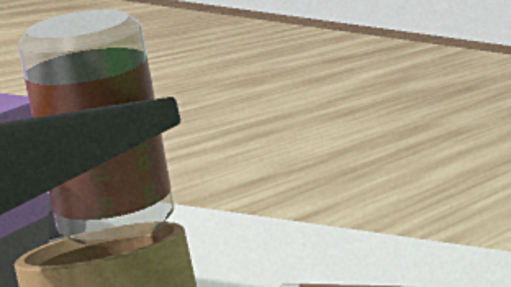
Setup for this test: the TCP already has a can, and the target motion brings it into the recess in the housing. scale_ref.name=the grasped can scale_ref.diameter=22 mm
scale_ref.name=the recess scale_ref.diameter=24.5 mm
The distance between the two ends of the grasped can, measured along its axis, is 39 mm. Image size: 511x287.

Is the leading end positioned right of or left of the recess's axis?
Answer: Right

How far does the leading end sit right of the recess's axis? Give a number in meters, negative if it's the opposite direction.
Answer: 0.0040

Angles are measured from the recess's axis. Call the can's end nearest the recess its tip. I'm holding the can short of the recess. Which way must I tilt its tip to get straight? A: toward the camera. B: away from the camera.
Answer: A

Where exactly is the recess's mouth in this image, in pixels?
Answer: (99, 244)

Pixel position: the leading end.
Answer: (117, 226)

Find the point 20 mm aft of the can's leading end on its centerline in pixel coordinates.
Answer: (97, 125)

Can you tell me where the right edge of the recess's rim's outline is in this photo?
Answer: (163, 230)

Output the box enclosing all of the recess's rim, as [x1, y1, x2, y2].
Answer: [35, 226, 164, 262]

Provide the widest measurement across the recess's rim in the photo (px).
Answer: 132

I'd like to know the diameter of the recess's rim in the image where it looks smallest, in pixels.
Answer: 23

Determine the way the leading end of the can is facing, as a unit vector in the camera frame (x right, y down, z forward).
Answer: [0.11, 0.92, 0.37]

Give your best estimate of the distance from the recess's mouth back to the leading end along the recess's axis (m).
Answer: 0.0029

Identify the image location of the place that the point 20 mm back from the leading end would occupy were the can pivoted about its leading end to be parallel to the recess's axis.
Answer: (94, 121)

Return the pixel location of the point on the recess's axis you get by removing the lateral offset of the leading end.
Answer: (96, 229)

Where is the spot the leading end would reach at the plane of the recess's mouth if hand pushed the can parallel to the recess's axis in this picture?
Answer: (121, 241)
